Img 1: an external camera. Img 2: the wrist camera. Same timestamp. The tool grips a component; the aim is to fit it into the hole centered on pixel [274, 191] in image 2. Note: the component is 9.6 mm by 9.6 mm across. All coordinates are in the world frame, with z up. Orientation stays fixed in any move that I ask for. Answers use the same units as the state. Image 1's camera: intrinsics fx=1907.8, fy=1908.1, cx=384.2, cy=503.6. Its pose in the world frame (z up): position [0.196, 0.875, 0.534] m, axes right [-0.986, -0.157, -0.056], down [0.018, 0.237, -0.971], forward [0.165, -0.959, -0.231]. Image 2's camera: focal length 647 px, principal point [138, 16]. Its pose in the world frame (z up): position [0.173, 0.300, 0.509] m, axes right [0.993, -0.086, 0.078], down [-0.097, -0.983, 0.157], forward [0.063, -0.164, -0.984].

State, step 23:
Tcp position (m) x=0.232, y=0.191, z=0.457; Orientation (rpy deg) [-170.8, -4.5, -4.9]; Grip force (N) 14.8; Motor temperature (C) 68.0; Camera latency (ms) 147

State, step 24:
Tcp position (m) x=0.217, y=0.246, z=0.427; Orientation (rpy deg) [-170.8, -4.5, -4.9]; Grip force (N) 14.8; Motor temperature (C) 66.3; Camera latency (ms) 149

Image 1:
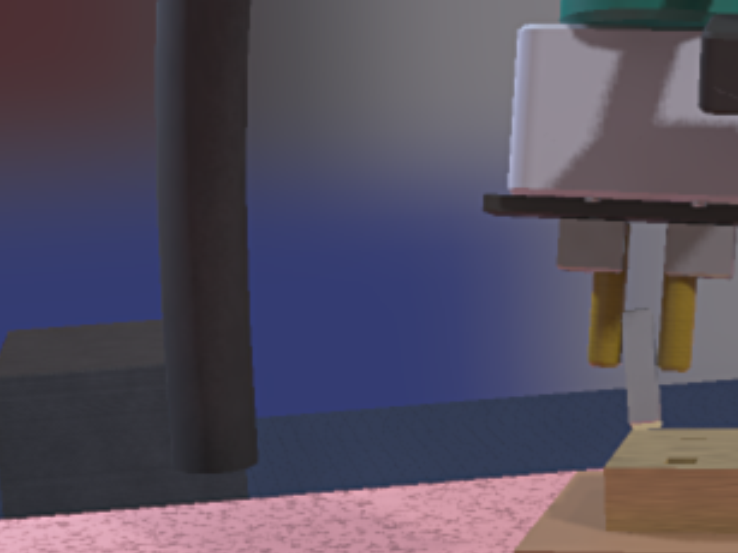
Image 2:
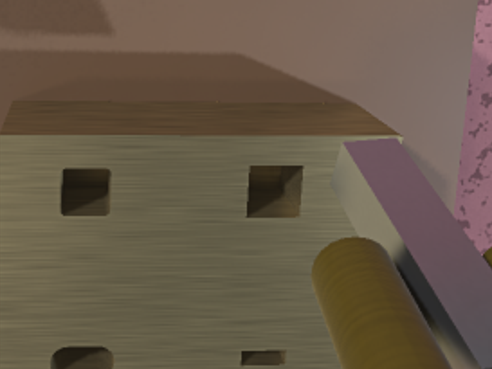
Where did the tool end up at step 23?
x=0.232, y=0.191, z=0.457
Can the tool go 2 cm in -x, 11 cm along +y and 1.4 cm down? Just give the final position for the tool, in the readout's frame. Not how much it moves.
x=0.197, y=0.356, z=0.413
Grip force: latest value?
14.8 N
